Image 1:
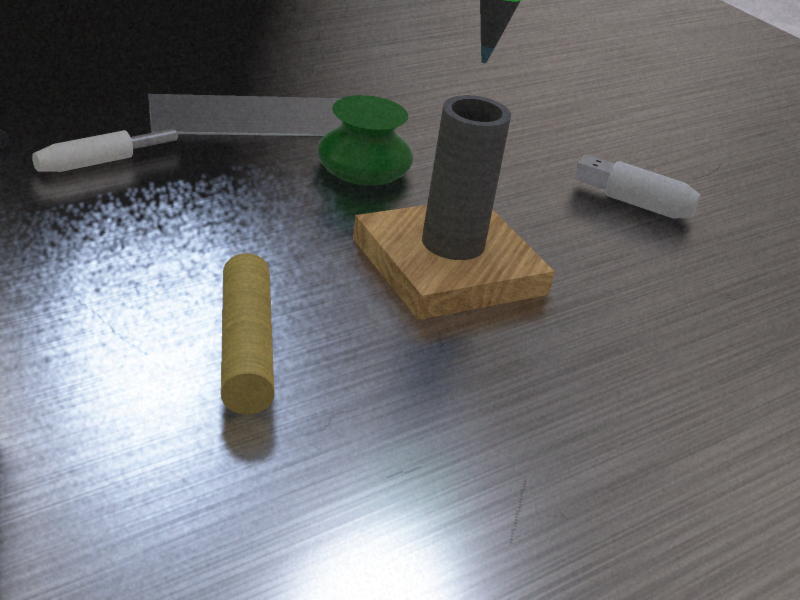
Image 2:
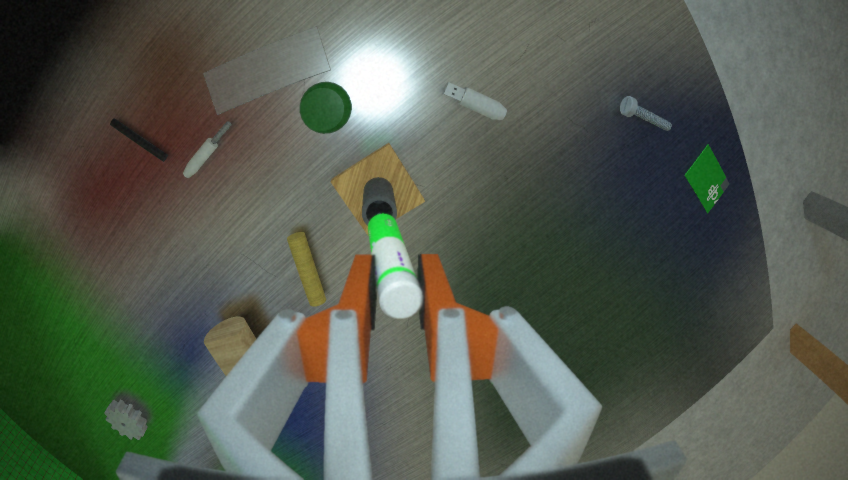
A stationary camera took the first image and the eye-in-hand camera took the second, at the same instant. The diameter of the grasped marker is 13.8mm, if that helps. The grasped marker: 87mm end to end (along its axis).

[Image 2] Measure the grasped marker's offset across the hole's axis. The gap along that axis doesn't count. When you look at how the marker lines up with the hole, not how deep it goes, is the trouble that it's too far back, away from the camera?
No
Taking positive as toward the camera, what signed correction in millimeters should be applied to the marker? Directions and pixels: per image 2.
-3.9 mm
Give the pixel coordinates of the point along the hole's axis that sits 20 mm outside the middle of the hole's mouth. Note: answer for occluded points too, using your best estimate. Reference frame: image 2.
(380, 226)
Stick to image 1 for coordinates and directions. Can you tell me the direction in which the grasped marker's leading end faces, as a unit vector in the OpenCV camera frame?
[-0.19, 0.81, 0.56]
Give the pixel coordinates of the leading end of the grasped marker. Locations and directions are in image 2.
(379, 213)
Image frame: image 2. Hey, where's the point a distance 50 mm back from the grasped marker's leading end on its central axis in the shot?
(389, 253)
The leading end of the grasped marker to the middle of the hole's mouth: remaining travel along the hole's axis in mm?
12.7 mm
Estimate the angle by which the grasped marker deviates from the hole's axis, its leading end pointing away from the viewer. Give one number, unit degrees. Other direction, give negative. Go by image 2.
0
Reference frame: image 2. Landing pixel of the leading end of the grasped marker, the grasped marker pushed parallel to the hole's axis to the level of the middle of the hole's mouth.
(378, 206)
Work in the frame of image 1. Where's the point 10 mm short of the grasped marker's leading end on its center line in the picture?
(492, 28)
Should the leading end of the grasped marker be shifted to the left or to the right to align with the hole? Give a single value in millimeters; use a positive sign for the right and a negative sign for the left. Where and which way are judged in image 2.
0.2
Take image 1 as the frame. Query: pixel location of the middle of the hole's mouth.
(477, 110)
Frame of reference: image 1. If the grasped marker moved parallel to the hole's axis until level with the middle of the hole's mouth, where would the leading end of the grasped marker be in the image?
(476, 104)
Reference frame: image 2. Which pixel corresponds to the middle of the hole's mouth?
(379, 213)
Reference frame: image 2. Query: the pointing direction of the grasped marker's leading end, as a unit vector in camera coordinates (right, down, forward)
[-0.18, -0.37, 0.91]
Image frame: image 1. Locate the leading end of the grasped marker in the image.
(483, 62)
